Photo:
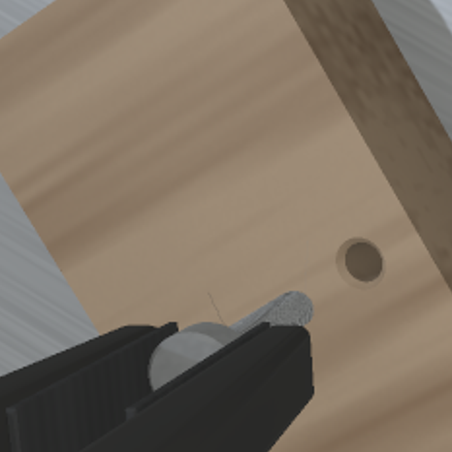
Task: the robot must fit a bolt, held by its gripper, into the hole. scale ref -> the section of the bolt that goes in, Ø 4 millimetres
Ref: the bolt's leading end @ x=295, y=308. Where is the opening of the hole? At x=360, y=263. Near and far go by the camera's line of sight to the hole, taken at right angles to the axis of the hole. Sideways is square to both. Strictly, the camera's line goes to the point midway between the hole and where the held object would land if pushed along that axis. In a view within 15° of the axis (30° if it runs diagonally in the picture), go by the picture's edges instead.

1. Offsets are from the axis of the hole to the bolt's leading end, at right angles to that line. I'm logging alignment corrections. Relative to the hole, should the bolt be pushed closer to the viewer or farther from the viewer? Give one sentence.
It should be pushed farther from the viewer.
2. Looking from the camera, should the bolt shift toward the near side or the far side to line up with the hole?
Far side
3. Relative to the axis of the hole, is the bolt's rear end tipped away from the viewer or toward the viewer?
toward
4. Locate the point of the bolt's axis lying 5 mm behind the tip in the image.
x=276, y=320
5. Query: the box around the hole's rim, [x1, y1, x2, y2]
[341, 243, 379, 283]
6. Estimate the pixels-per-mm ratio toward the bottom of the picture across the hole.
8.4
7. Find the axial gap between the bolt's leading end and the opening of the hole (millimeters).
18 mm
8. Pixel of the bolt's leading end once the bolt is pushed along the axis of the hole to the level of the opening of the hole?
x=379, y=266
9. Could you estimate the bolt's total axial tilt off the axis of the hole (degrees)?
12°
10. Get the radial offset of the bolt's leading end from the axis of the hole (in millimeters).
2 mm
